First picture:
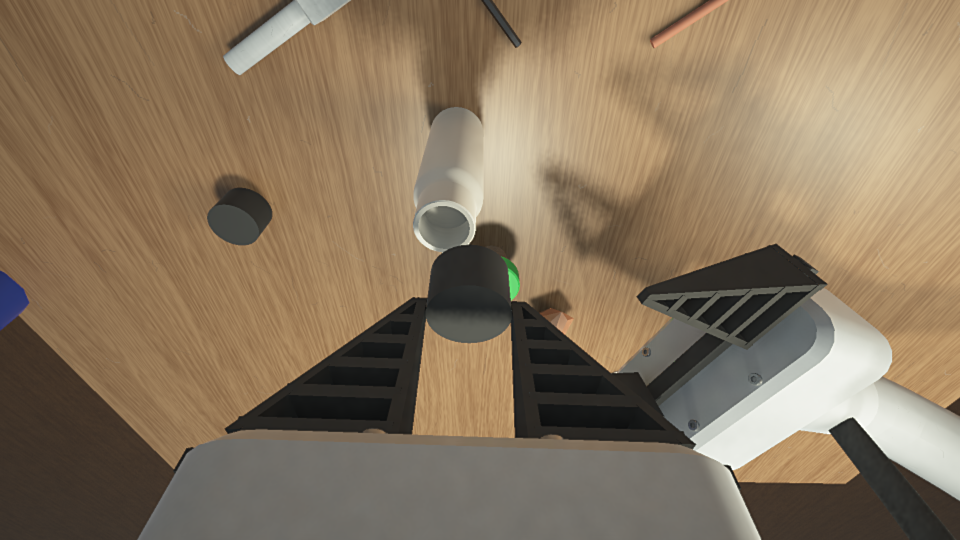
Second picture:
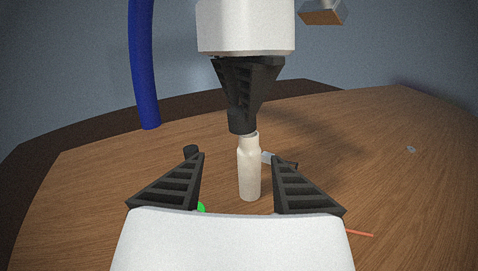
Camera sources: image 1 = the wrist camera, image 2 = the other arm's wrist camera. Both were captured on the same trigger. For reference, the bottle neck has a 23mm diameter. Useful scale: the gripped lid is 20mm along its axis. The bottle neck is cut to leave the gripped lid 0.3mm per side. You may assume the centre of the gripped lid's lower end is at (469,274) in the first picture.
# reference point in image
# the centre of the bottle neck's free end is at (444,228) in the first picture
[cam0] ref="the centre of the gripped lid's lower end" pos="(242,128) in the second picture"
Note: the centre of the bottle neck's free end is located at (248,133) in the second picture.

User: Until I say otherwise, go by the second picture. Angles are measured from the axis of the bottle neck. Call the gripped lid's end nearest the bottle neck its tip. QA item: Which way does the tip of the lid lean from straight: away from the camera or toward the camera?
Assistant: The tip leans 2° away from the camera.

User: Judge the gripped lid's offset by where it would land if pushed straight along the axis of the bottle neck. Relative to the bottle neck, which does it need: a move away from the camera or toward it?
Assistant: away

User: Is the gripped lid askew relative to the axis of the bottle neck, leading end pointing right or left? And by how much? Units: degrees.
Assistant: 2° right
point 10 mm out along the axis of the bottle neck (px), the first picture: (441,244)
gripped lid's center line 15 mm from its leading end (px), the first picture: (469,305)
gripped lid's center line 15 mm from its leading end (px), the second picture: (241,114)
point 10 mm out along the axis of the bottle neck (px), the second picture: (248,125)
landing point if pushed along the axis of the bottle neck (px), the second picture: (243,139)
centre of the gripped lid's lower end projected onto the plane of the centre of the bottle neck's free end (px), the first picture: (470,253)

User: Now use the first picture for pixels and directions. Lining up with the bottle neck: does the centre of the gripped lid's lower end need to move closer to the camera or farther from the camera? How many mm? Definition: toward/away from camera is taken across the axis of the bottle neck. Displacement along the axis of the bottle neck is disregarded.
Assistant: 10.5 mm closer
